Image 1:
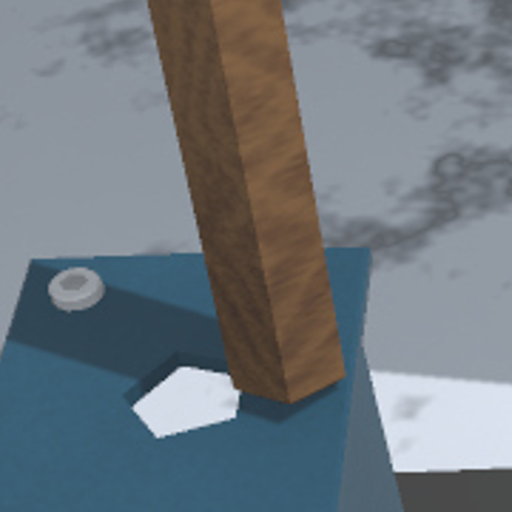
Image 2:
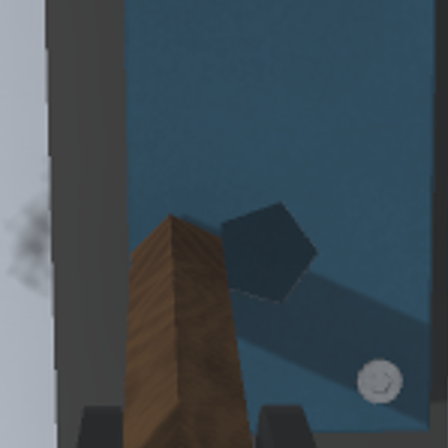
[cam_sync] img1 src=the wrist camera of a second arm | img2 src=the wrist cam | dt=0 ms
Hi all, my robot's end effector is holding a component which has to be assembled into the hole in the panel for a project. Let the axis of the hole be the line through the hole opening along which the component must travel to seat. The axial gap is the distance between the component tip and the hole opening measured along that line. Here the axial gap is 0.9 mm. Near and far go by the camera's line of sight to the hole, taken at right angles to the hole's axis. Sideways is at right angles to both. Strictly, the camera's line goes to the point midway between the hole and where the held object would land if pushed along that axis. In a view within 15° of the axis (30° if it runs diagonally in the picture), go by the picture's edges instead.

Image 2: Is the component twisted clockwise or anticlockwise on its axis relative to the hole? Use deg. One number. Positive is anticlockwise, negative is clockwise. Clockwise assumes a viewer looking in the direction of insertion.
27.1

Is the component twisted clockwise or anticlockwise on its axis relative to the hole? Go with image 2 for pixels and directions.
anticlockwise

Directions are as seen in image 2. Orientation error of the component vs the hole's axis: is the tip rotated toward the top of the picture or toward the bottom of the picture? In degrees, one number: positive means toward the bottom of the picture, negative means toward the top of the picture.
-12.0

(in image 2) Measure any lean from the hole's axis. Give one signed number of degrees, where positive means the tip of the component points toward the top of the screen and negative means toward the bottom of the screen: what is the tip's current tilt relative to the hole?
12.0

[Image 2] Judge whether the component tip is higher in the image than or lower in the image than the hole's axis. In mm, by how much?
lower, 0.5 mm

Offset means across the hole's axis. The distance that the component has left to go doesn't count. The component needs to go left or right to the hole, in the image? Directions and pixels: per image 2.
Right

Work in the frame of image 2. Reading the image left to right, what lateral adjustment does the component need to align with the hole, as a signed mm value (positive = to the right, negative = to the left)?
+9.0 mm

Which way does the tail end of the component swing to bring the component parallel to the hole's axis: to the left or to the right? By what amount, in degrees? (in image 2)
right, 0.7 degrees

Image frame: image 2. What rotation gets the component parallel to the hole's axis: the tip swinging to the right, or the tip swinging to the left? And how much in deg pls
left, 0.7 degrees

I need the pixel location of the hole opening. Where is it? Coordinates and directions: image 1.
(187, 392)

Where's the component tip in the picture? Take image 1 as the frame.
(290, 378)

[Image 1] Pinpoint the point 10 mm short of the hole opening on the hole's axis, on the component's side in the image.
(155, 305)

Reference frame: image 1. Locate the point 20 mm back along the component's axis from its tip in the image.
(248, 163)

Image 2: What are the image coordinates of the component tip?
(178, 258)

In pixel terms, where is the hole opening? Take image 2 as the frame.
(265, 253)

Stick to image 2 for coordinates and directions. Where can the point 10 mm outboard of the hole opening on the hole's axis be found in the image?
(273, 259)

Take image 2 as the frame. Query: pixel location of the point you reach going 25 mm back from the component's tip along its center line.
(182, 334)

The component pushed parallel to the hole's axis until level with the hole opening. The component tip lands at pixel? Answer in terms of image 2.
(178, 258)

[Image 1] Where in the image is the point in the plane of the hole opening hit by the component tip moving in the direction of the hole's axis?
(293, 386)

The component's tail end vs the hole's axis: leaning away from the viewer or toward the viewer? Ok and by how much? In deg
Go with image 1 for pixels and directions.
away, 11.1 degrees
